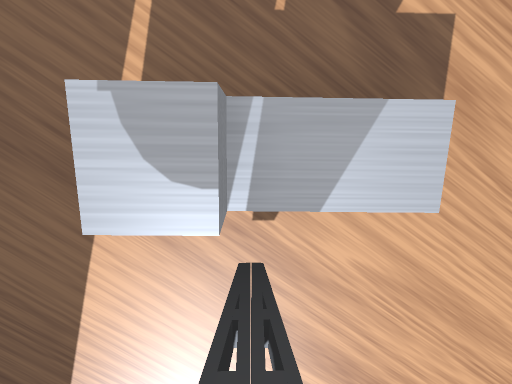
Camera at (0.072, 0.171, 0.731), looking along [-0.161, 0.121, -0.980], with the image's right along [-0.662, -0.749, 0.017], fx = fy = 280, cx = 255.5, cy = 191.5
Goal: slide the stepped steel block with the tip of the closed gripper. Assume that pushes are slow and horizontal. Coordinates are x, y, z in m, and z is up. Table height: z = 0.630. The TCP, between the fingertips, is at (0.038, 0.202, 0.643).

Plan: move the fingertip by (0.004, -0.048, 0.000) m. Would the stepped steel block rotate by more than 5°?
Yes

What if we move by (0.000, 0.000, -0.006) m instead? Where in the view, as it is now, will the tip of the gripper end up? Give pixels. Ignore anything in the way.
(251, 263)
